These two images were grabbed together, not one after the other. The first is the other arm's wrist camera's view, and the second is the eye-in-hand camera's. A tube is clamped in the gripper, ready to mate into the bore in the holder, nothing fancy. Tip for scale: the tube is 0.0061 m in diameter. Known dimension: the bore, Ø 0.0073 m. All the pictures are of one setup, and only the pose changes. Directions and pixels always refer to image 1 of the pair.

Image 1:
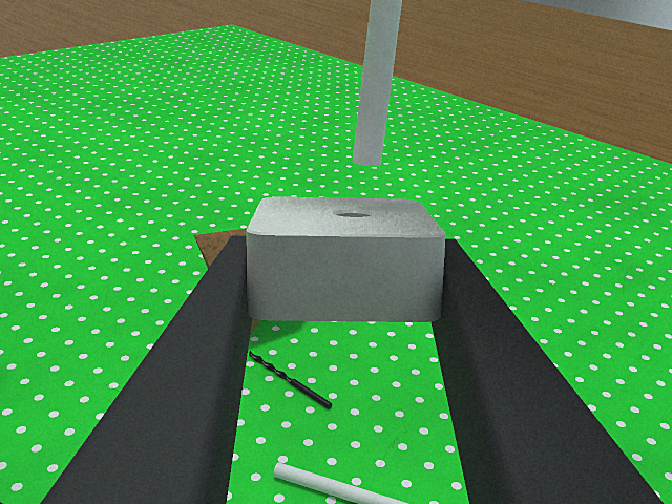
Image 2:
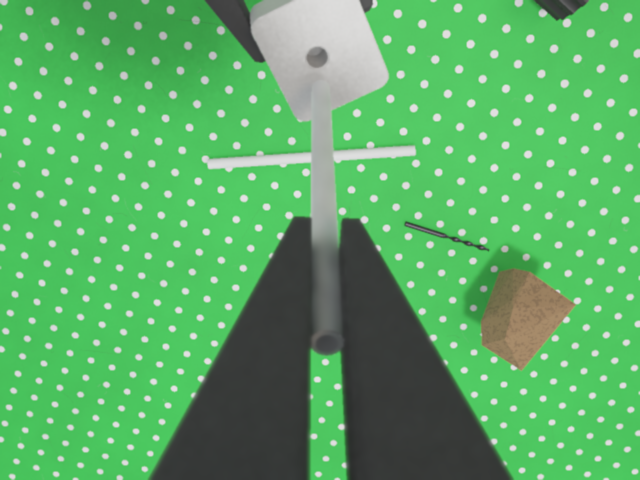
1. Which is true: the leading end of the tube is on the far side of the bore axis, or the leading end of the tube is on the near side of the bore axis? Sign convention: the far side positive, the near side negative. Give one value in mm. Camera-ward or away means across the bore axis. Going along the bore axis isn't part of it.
6.5

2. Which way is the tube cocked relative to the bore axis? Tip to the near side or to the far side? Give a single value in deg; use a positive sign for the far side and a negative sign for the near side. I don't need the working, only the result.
4.4

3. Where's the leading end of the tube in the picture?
(366, 162)

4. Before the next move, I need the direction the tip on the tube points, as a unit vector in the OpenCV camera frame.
[-0.11, 0.95, 0.31]

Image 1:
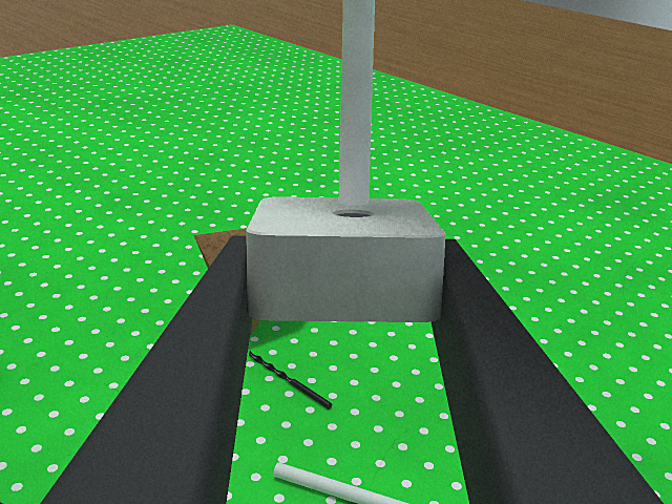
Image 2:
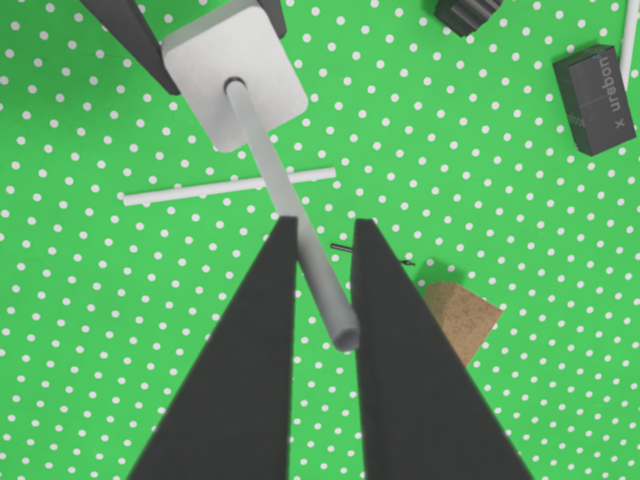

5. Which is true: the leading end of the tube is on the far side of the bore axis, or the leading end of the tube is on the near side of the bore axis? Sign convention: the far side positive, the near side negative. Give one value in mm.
0.0

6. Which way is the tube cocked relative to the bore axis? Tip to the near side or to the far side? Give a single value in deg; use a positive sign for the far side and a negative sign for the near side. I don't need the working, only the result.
0.1

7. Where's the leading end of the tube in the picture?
(353, 202)

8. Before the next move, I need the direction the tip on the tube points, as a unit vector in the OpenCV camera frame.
[-0.02, 0.97, 0.23]

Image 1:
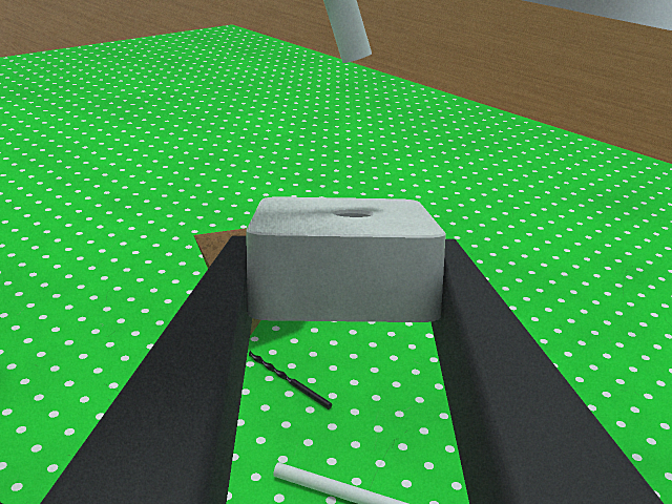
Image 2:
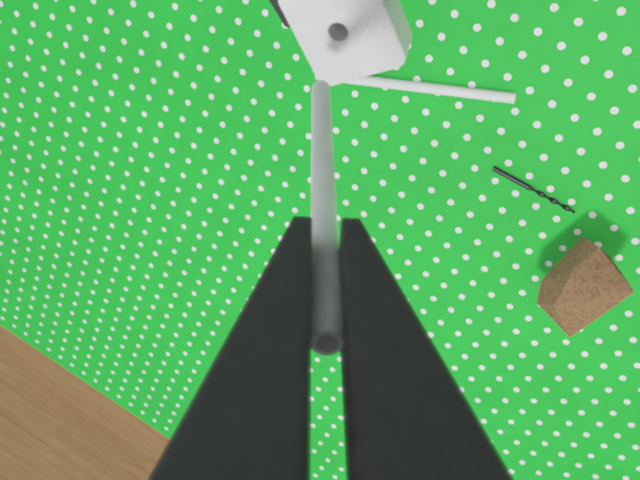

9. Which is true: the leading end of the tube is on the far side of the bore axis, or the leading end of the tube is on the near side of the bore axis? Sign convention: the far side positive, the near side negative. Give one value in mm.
3.5

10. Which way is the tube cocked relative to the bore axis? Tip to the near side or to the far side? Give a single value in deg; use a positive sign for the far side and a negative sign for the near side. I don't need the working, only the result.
7.9

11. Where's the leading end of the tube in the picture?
(357, 58)

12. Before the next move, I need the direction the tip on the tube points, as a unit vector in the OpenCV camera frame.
[0.30, 0.89, 0.34]

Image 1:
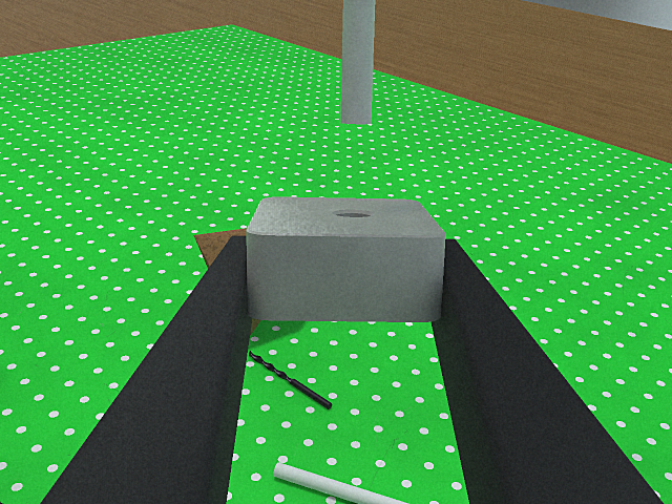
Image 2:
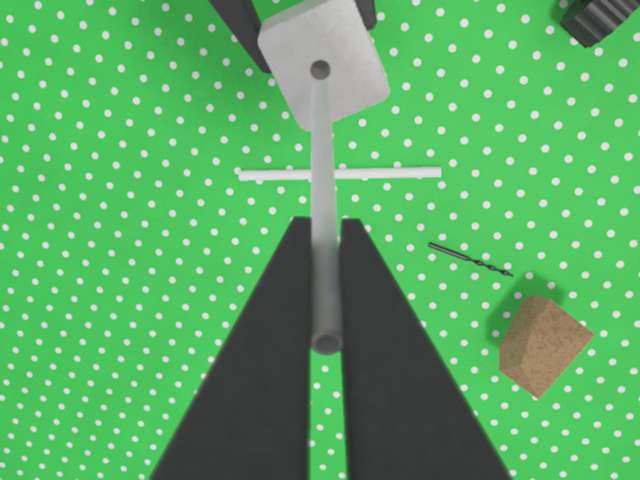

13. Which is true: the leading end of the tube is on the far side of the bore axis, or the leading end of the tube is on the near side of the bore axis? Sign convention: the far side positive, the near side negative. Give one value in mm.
0.0

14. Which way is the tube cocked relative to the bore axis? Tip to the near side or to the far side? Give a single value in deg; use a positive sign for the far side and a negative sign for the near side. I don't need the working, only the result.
0.0

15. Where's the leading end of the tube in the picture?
(355, 123)

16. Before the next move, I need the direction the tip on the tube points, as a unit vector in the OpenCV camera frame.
[-0.02, 0.97, 0.23]
